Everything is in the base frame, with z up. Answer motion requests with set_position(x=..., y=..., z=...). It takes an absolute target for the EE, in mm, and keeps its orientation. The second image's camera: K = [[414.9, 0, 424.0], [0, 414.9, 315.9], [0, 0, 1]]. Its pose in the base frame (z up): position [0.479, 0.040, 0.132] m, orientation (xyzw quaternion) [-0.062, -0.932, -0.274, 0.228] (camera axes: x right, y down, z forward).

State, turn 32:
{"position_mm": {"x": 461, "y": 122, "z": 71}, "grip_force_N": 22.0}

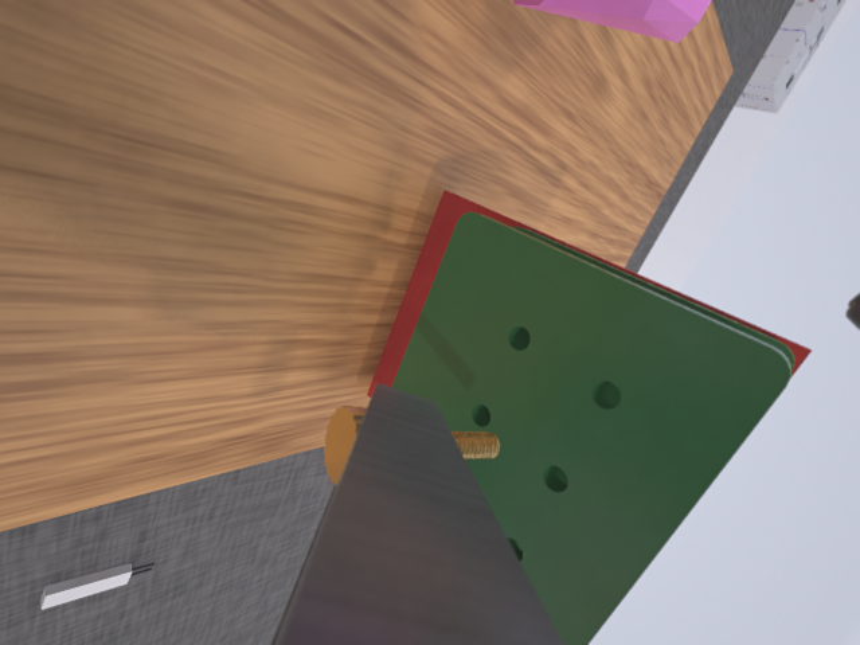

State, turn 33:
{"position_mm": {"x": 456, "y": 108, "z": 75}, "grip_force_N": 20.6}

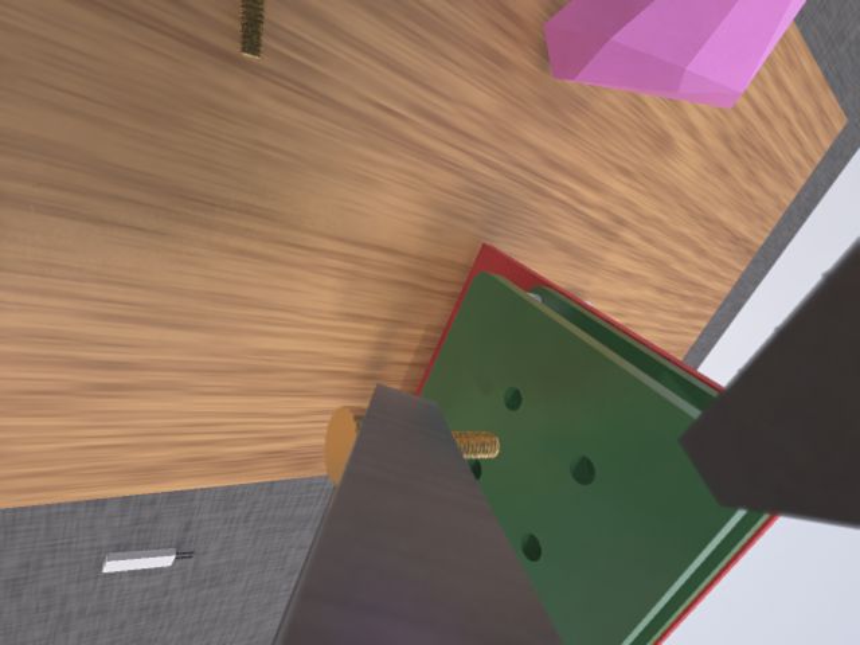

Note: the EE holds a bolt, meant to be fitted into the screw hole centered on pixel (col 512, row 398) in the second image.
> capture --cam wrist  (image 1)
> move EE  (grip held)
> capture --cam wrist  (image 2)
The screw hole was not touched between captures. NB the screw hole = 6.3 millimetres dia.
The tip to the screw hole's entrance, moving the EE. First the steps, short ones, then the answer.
Now at {"x": 456, "y": 108, "z": 75}
Move by {"x": -12, "y": -3, "z": -8}
x: 456 - 12 = 444
y: 108 - 3 = 105
z: 75 - 8 = 67
Final answer: set_position(x=444, y=105, z=67)
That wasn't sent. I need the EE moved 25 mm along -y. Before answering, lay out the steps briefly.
Now at {"x": 456, "y": 108, "z": 75}
Move by {"x": 0, "y": -25, "z": 0}
x: 456 + 0 = 456
y: 108 - 25 = 83
z: 75 + 0 = 75
Final answer: set_position(x=456, y=83, z=75)
